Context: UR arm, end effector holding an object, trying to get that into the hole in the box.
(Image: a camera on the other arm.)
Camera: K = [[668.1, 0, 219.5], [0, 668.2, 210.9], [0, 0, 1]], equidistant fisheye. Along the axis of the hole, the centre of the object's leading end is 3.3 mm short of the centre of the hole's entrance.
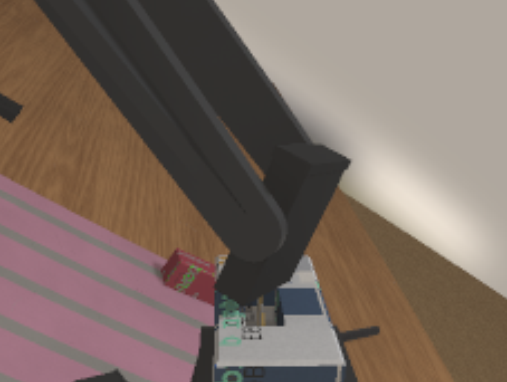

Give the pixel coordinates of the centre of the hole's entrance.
(261, 297)
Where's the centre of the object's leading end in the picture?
(254, 285)
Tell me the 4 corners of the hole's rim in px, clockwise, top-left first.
(241, 273), (275, 273), (285, 325), (245, 325)
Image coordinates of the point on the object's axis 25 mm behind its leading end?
(309, 170)
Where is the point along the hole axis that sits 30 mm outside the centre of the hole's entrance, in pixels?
(265, 148)
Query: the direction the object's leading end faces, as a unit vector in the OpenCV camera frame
[-0.39, 0.87, 0.29]
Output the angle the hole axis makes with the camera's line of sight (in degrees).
65 degrees
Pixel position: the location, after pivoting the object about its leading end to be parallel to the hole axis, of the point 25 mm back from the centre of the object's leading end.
(256, 159)
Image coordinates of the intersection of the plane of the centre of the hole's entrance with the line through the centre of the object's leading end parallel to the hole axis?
(253, 300)
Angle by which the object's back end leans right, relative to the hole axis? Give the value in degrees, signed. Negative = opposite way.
+23
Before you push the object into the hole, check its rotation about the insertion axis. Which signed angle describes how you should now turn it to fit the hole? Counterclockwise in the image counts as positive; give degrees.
+28°
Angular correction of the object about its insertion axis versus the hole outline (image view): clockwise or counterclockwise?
counterclockwise
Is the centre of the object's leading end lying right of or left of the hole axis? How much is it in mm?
left, 1.6 mm
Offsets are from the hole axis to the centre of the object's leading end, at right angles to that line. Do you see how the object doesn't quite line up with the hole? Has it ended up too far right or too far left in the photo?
It's ended up too far left.
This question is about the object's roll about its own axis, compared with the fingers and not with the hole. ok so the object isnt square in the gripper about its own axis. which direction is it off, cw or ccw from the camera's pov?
cw
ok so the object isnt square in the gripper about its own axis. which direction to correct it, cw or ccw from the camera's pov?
ccw
